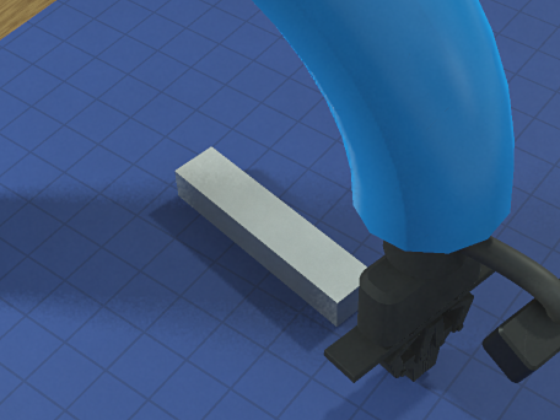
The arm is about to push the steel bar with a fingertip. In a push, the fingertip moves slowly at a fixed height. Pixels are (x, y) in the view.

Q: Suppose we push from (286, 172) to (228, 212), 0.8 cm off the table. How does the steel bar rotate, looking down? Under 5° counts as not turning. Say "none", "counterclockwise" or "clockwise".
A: counterclockwise
